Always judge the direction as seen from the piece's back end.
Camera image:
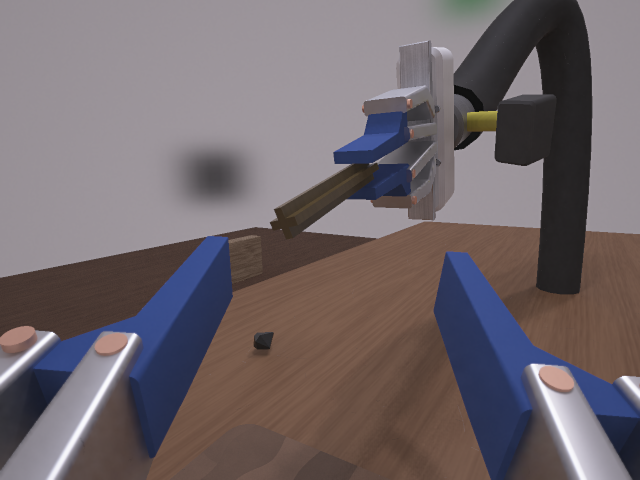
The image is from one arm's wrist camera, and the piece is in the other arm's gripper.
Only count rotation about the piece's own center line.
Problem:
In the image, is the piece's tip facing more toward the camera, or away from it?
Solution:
toward
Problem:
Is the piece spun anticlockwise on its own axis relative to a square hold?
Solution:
no
